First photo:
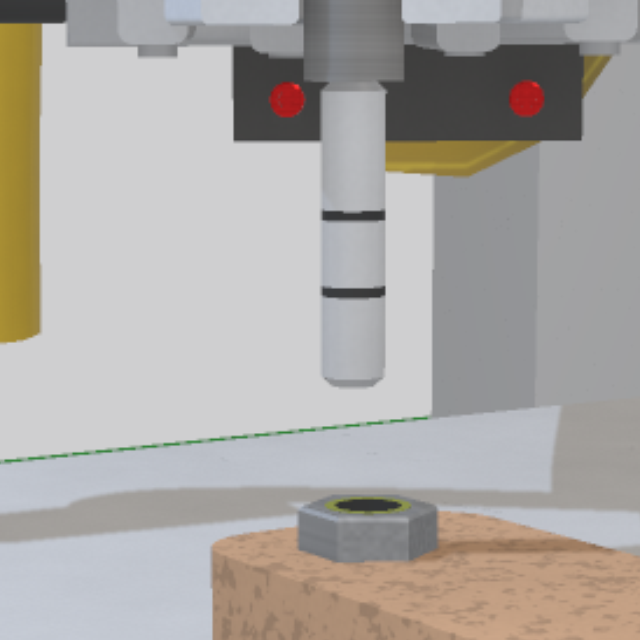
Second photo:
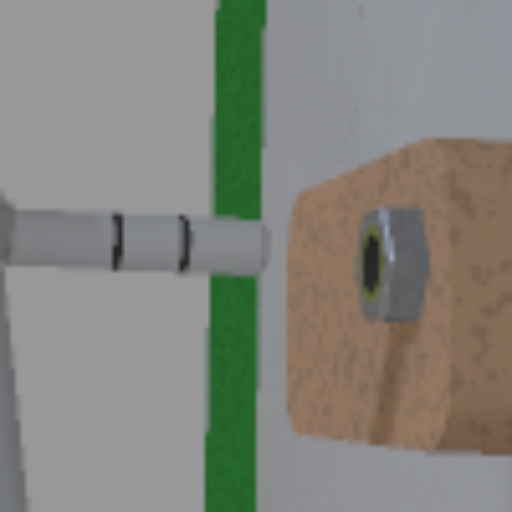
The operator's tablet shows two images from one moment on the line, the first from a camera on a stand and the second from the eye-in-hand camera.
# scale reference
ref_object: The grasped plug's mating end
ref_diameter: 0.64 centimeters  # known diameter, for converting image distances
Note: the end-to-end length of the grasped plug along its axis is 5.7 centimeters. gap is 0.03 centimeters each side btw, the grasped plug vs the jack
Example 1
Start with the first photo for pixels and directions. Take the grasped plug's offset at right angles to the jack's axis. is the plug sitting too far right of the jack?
no
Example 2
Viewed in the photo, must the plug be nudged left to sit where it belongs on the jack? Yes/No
No
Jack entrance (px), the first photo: (368,505)
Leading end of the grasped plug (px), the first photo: (353,384)
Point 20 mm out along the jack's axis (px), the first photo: (368,308)
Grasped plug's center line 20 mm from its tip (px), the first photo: (353,183)
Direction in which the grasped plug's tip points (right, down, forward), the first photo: [0.01, 0.98, 0.20]
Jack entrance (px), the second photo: (371,264)
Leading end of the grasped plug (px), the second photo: (265,248)
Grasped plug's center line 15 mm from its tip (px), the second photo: (132,242)
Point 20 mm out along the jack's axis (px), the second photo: (195,256)
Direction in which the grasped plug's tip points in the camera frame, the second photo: [1.00, 0.04, 0.02]
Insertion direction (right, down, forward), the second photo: [1.00, 0.04, 0.02]
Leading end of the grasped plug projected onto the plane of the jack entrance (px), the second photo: (374,253)
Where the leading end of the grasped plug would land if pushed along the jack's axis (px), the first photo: (353,505)
